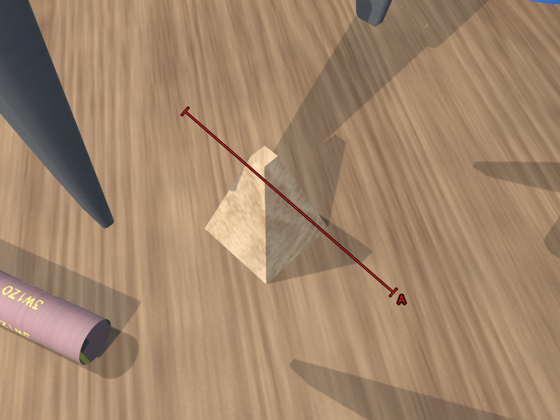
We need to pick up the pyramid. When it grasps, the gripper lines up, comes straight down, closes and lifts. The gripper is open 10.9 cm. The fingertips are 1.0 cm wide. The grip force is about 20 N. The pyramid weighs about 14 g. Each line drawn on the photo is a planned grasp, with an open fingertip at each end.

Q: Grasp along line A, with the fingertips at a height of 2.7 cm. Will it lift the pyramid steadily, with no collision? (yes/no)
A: yes
